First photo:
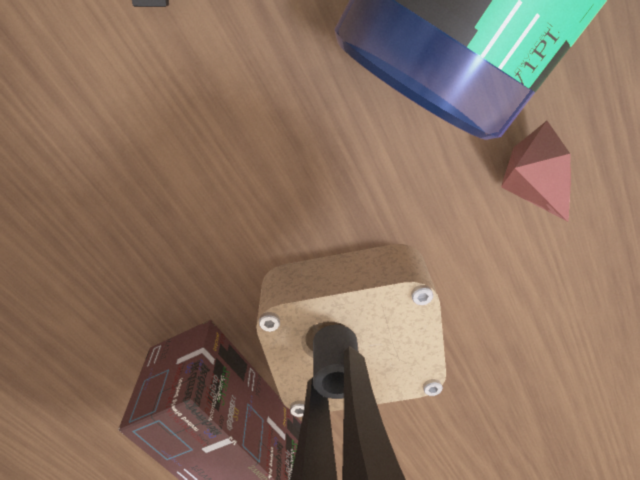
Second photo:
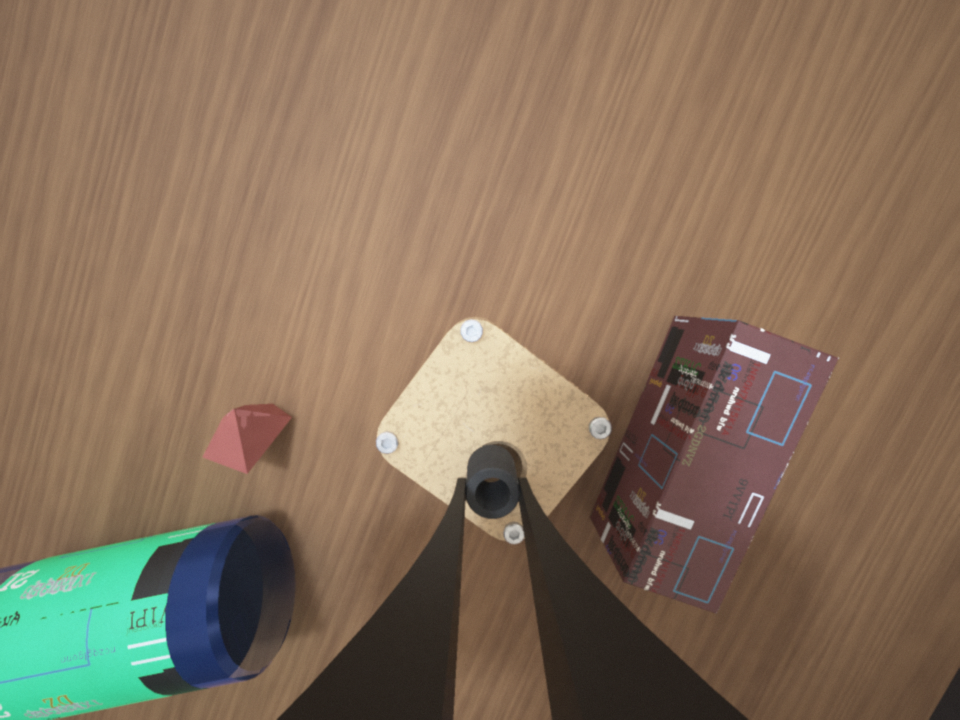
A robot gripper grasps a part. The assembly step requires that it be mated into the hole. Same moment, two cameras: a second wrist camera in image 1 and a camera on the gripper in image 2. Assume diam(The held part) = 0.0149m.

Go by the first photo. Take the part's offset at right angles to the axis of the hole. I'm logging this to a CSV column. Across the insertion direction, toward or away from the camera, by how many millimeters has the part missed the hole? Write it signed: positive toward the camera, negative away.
1.0

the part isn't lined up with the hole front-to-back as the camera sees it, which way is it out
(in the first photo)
forward, toward the camera

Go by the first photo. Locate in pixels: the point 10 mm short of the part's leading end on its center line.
(336, 363)

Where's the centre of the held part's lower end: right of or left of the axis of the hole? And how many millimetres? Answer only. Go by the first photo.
2.4 mm right

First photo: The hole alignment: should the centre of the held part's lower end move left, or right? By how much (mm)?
2.4 mm left

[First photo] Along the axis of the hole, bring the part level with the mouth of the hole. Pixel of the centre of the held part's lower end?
(335, 339)

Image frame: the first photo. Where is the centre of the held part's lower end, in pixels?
(335, 341)

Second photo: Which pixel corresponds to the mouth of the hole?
(498, 468)

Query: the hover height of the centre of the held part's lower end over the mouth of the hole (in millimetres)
1.3

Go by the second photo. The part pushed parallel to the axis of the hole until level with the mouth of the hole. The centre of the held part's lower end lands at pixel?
(490, 465)

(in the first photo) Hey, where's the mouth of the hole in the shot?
(328, 341)

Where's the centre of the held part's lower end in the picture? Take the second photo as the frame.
(490, 467)

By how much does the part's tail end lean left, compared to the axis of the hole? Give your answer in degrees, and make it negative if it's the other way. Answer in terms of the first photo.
1

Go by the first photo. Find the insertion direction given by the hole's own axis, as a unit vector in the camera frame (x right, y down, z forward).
[-0.03, -0.52, 0.85]

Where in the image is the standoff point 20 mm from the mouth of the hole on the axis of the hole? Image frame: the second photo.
(501, 497)

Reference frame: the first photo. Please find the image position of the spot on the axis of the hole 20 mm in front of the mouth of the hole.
(331, 388)

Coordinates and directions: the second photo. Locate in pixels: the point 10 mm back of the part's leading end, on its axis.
(491, 481)

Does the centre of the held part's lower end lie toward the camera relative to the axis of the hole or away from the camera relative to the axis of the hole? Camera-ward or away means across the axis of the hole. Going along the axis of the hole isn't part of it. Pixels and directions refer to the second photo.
toward

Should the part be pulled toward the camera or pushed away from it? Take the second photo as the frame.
pushed

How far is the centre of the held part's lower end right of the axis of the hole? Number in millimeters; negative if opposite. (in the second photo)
-2.3
